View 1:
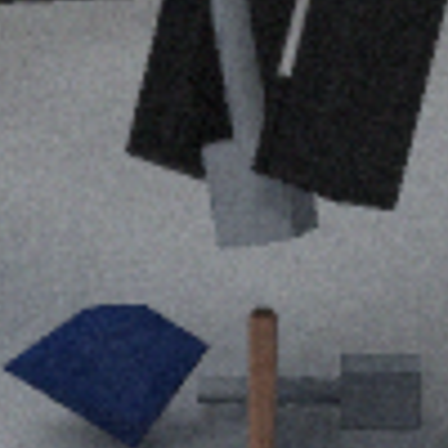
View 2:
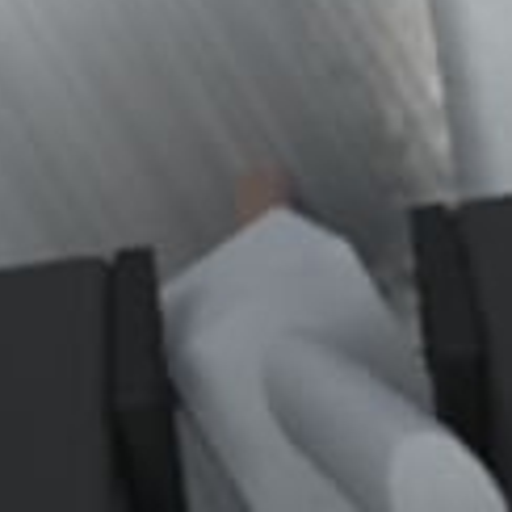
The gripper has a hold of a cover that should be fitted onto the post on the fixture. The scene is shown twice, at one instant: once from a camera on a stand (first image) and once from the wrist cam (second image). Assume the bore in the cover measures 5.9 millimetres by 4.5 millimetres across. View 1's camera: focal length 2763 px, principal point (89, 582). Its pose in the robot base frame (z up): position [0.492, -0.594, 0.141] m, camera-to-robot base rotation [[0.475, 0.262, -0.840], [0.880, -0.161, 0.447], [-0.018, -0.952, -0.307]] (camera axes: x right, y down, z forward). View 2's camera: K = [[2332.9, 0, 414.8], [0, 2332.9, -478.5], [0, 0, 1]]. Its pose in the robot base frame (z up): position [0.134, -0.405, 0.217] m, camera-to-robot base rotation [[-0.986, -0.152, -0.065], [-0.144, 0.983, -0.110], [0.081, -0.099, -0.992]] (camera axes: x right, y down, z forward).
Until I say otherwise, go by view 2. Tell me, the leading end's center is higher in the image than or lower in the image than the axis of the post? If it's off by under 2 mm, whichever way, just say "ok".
ok

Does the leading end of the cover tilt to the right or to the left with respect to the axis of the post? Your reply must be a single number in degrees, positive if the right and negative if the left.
-10.9

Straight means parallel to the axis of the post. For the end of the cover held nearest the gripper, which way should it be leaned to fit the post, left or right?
left

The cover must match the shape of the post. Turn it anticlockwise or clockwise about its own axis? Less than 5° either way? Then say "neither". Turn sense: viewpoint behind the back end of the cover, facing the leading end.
neither

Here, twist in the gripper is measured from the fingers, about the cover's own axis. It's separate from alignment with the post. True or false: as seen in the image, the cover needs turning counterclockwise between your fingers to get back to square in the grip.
False

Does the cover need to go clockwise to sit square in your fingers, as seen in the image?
Yes

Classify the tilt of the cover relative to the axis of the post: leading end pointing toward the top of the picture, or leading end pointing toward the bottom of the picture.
Down

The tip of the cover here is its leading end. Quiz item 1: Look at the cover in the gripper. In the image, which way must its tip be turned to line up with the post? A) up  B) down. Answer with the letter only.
A

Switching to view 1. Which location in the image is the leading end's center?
(269, 238)

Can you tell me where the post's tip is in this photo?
(262, 308)

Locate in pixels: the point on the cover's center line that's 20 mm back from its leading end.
(247, 111)

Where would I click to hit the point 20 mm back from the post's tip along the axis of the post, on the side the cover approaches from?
(262, 182)

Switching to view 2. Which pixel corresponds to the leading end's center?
(259, 349)

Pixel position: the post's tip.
(272, 300)

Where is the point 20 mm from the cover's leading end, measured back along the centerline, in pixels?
(330, 410)

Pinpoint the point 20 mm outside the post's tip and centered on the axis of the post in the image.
(278, 374)

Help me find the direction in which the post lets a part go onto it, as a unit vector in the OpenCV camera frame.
[-0.08, 0.10, 0.99]

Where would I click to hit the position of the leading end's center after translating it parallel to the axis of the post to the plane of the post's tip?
(257, 309)

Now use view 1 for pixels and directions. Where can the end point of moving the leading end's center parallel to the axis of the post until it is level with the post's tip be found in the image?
(269, 309)

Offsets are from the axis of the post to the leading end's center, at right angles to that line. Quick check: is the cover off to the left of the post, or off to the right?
It's off to the right.

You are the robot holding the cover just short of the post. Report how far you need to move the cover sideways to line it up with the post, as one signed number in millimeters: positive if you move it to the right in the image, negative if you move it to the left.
-1.1 mm
